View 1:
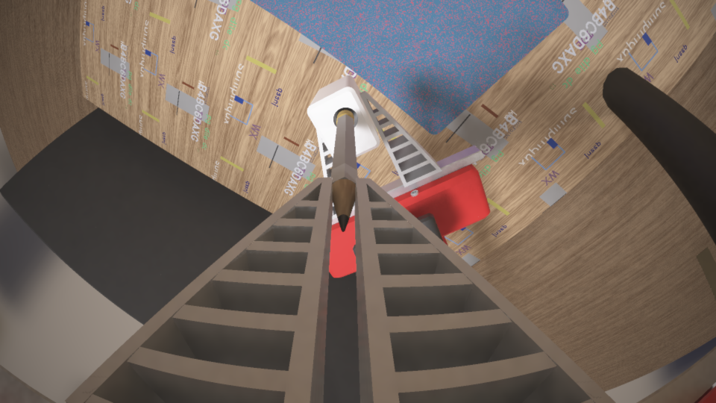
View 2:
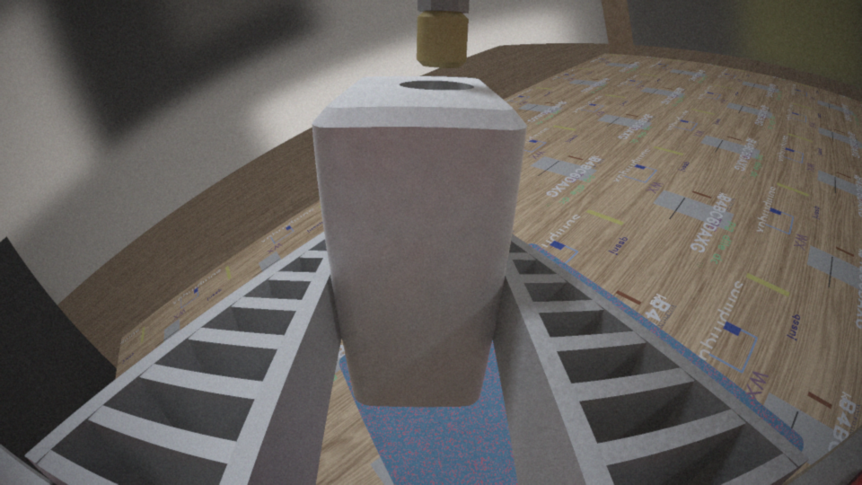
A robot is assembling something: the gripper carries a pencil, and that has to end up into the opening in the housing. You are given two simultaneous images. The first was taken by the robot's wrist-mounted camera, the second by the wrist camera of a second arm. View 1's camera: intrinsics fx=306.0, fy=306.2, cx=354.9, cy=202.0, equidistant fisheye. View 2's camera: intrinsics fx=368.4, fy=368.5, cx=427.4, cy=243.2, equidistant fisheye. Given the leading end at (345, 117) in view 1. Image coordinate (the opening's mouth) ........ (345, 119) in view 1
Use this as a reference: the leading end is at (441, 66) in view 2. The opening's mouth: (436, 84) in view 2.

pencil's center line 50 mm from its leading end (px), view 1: (344, 156)
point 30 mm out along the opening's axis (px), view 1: (344, 138)
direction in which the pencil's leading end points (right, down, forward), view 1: [-0.02, -0.50, 0.86]
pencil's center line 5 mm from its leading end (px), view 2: (442, 36)
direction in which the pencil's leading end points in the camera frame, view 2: [-0.03, 0.84, 0.54]
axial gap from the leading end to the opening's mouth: 3.0 mm
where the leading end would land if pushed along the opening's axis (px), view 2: (440, 83)
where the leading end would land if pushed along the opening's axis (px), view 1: (345, 116)
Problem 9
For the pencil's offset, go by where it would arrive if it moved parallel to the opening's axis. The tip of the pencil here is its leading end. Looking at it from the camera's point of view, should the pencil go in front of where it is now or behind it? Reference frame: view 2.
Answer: front
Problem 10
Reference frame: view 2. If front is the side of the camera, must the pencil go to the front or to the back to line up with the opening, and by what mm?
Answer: To the front, 1.4 mm.
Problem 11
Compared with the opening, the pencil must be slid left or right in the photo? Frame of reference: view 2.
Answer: Left
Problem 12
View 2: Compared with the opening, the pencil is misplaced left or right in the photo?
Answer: Right
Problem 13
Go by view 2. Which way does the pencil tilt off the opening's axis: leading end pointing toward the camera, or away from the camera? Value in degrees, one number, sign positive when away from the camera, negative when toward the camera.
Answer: 0
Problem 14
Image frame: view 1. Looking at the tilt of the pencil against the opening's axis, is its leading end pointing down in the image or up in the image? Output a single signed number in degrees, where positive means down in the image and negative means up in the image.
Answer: 0
